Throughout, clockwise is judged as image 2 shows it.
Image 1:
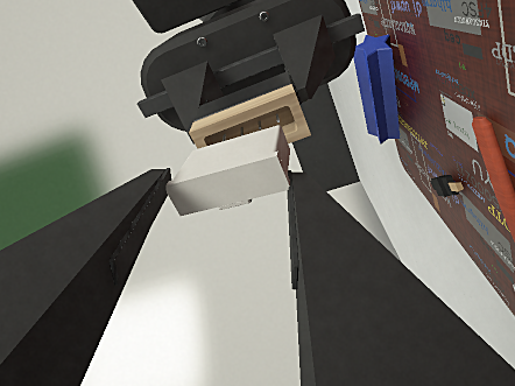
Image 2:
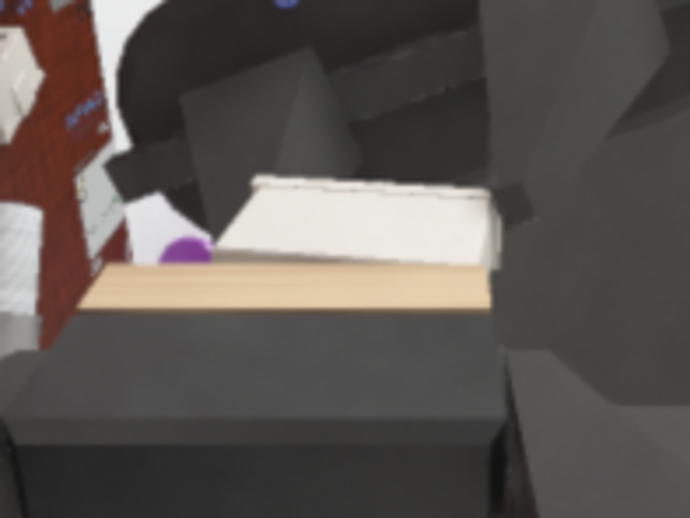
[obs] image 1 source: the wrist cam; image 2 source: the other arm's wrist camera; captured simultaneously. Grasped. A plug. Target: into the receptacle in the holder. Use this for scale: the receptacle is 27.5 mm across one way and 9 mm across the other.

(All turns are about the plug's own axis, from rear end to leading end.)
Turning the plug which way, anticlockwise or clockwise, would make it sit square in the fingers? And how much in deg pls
anticlockwise, 21°
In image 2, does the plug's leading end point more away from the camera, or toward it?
toward
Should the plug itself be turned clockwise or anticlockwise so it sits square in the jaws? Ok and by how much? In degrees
anticlockwise, 21°
